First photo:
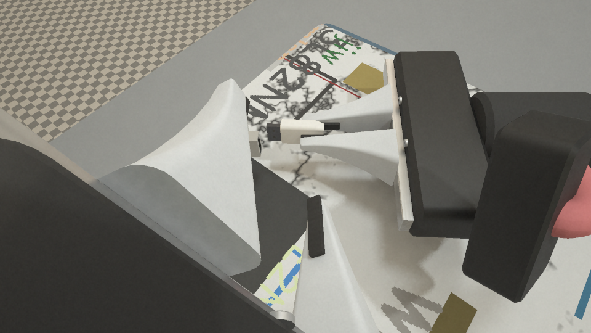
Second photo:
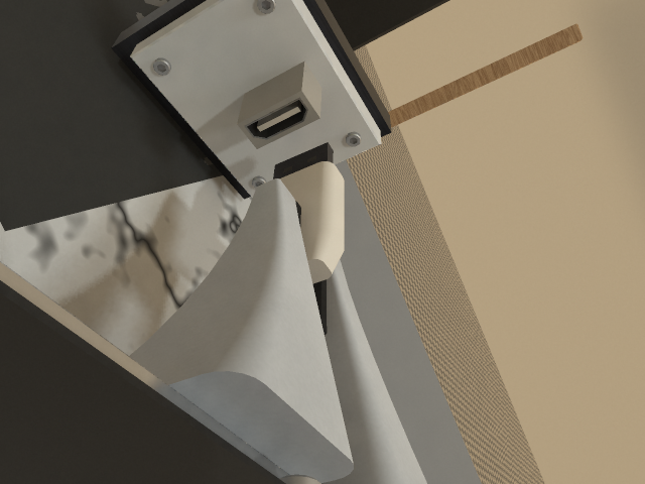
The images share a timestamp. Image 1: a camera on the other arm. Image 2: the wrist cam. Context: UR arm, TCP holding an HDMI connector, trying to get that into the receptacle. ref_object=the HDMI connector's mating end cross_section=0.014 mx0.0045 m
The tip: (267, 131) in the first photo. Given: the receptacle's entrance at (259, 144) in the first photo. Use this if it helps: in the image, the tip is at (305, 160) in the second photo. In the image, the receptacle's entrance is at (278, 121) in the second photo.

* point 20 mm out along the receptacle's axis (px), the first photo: (290, 145)
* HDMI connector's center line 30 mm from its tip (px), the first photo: (313, 132)
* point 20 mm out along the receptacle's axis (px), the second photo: (270, 175)
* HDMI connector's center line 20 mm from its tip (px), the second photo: (301, 218)
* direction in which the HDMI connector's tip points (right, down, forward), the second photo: [0.03, -0.71, 0.71]
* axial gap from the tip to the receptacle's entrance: 4.3 mm
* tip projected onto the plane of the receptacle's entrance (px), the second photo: (306, 149)
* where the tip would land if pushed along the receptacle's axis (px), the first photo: (261, 130)
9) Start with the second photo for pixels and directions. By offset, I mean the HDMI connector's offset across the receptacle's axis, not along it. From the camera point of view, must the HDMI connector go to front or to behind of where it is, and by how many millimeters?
To front, 6.7 mm
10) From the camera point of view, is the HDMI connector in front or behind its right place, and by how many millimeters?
Behind, 6.7 mm
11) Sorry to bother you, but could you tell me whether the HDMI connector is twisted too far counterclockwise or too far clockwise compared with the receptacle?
Clockwise
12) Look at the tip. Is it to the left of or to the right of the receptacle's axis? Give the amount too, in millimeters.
right, 7.3 mm
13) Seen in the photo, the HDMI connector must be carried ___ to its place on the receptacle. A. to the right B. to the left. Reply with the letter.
B
